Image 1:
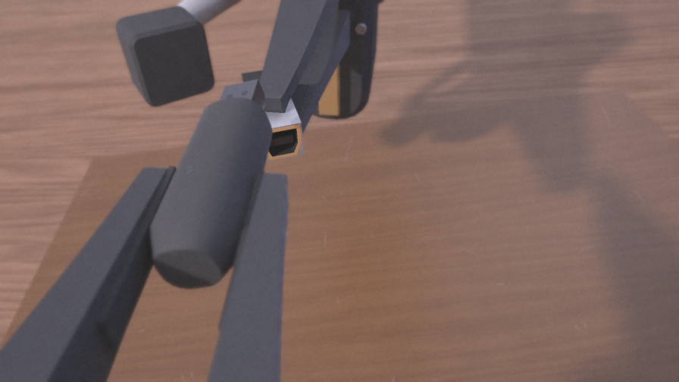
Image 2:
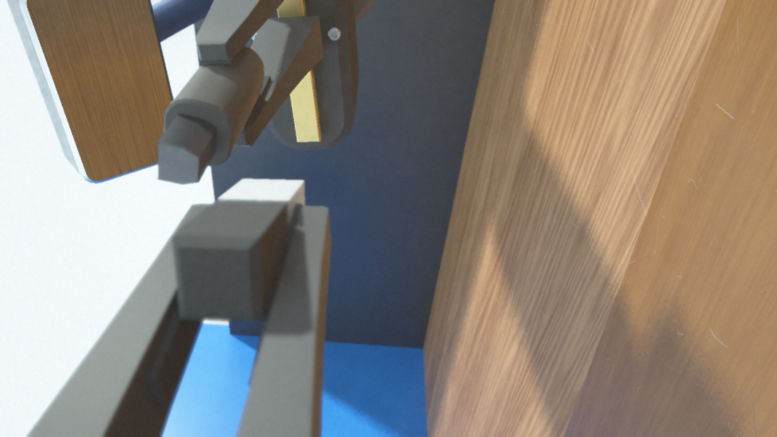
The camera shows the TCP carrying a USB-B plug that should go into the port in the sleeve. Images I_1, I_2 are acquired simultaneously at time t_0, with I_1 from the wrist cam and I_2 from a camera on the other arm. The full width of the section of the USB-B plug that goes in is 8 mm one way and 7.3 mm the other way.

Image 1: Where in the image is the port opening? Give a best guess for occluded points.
(281, 143)
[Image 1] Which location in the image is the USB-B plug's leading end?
(247, 95)
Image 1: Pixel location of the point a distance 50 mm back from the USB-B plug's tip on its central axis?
(189, 264)
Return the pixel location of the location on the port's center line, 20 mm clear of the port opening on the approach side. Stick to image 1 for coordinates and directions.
(299, 193)
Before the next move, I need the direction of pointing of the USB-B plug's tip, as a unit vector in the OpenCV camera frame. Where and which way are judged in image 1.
[0.03, -0.66, 0.75]
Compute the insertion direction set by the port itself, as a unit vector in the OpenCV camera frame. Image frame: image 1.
[-0.29, -0.66, 0.70]
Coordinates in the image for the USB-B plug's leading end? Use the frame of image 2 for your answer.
(178, 166)
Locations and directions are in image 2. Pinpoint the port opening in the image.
(274, 211)
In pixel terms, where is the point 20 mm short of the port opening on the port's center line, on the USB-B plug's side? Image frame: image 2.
(296, 184)
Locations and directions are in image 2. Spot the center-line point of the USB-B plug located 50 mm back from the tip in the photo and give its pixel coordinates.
(240, 65)
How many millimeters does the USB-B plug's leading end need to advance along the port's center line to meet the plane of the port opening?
3.0 mm
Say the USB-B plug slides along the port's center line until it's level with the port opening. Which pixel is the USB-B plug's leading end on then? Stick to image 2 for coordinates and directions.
(171, 169)
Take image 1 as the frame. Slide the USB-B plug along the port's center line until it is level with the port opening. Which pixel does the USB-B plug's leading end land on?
(245, 89)
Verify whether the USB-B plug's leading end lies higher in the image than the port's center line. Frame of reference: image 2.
yes
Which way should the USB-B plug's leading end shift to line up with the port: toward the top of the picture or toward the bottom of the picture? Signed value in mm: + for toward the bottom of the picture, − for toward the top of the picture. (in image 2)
7.2
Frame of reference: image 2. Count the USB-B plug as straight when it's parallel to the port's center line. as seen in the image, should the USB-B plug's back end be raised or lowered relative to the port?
it should be lowered.
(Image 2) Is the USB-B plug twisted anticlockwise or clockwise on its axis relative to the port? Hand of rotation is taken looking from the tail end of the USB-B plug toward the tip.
anticlockwise
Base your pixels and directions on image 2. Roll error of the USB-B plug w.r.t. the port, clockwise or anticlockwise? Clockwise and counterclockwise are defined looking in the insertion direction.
anticlockwise
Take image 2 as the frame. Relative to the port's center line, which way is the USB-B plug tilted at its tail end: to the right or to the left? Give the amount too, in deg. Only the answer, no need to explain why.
left, 2°
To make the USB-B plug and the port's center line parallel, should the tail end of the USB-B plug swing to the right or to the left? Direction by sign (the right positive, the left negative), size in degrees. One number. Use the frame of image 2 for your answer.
2
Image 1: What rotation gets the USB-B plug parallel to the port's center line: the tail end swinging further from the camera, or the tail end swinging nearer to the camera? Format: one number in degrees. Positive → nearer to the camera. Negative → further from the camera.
-5
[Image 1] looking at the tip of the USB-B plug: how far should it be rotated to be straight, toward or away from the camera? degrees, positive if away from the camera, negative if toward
-5°
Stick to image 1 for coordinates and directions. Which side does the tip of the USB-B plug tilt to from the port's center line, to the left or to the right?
right
